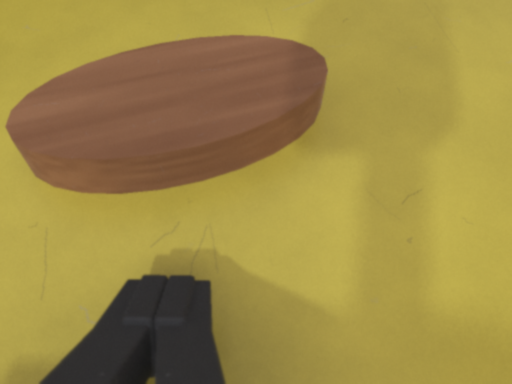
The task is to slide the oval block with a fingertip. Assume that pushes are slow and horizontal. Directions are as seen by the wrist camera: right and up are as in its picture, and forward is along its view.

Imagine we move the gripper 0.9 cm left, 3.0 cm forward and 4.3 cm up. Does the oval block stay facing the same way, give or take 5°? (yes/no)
no

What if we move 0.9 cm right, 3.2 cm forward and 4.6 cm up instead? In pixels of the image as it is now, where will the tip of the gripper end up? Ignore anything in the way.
[217, 131]

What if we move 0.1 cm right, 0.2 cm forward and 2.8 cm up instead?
[174, 189]

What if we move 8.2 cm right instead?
[502, 301]

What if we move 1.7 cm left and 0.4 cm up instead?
[99, 283]
